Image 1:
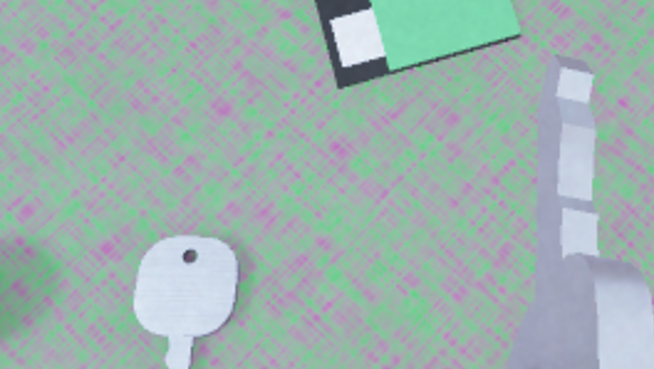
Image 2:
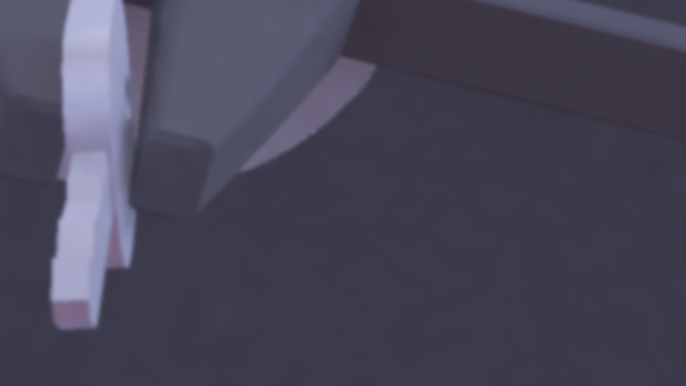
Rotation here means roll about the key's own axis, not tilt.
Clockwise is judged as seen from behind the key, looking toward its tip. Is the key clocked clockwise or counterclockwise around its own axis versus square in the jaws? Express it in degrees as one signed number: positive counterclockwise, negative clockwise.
-19
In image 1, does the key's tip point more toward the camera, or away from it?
Away
